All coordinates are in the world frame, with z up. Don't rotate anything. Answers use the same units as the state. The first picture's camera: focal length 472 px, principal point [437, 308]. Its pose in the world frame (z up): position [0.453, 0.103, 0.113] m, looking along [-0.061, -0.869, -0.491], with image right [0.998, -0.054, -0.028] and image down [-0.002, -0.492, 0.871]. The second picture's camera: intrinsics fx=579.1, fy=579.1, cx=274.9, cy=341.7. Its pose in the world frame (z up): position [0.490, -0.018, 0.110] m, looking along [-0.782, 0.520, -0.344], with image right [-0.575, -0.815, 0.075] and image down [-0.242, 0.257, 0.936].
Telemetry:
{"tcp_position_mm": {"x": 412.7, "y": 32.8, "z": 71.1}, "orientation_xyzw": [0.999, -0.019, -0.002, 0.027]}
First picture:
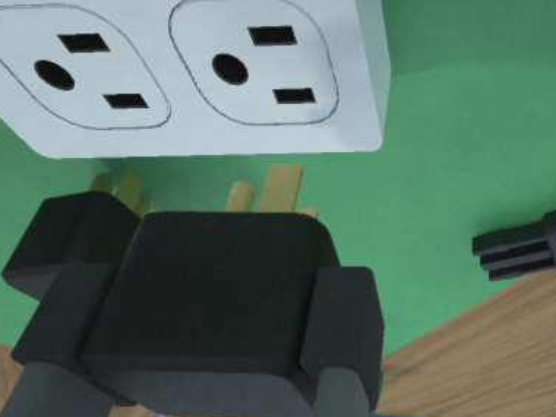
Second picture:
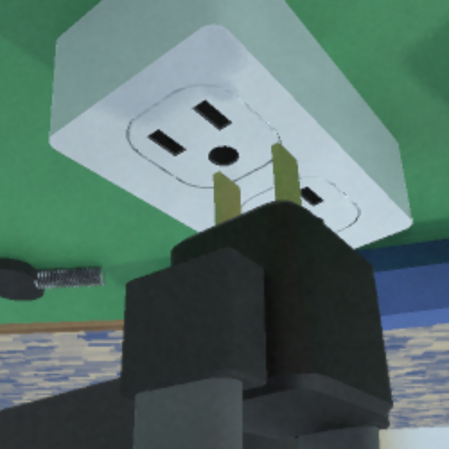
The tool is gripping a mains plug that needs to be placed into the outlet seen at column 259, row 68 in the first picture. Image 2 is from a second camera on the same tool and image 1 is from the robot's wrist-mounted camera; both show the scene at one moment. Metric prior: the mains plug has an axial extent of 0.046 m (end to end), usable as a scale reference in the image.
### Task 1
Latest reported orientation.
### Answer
[0.999, -0.019, -0.002, 0.027]
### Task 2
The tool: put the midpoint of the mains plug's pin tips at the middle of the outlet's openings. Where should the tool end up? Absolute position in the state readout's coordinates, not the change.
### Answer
{"x": 412.3, "y": 48.5, "z": 54.1}
